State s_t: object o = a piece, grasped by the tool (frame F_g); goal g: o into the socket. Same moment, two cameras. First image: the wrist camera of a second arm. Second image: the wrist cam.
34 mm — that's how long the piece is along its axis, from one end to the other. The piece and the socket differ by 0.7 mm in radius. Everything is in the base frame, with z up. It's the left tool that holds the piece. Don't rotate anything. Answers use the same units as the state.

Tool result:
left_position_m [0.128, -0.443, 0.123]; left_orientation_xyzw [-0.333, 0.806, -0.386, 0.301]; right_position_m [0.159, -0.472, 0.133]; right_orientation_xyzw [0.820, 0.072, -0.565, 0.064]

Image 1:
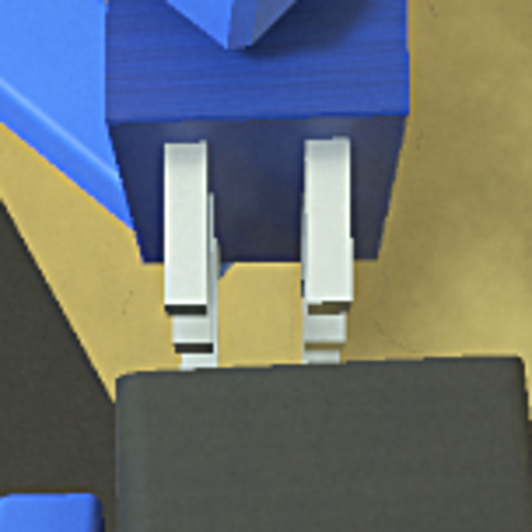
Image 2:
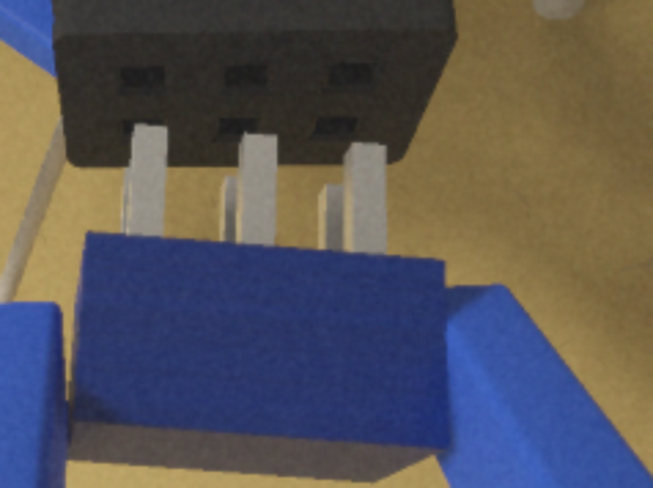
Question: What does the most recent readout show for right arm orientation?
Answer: [0.820, 0.072, -0.565, 0.064]
